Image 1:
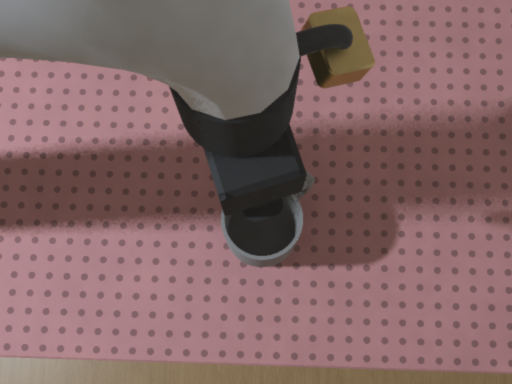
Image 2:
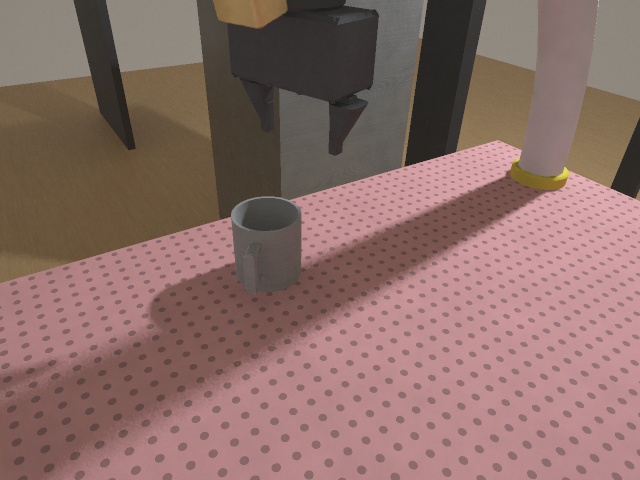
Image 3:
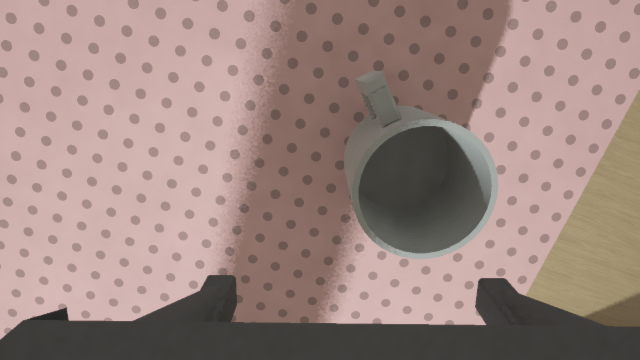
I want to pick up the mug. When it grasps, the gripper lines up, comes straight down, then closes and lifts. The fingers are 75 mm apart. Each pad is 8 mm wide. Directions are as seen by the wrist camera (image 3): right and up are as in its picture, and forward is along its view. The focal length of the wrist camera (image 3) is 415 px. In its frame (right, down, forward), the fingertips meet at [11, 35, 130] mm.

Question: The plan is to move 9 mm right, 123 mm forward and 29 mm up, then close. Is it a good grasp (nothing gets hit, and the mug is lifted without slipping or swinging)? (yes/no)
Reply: yes

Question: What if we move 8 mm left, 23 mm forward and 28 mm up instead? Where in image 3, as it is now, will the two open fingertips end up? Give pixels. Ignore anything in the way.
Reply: [227, 198] and [430, 201]

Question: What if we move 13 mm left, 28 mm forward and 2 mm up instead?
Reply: [217, 265] and [413, 268]
